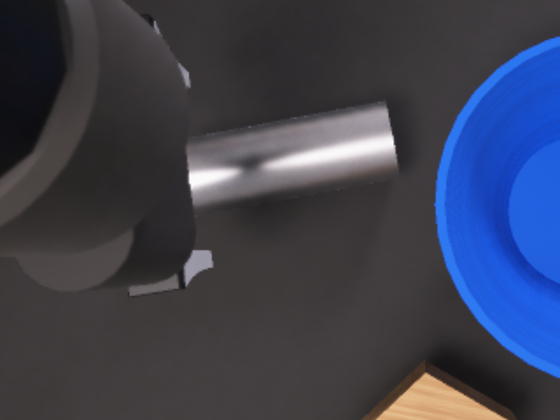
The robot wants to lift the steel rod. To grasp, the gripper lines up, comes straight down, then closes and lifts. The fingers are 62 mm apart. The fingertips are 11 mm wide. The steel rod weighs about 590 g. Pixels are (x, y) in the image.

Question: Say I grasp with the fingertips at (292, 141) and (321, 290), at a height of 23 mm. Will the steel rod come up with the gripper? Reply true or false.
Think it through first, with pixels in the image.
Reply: Way in: a finger hits the steel rod at (278, 140).
Answer: false
